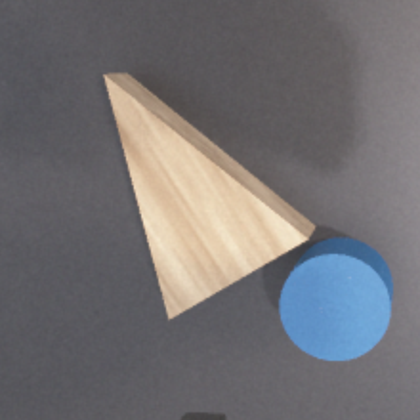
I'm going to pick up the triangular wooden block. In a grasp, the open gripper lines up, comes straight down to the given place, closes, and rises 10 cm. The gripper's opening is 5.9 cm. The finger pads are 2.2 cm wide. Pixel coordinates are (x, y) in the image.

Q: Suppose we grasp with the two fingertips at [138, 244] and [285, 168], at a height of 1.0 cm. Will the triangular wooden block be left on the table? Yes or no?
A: No
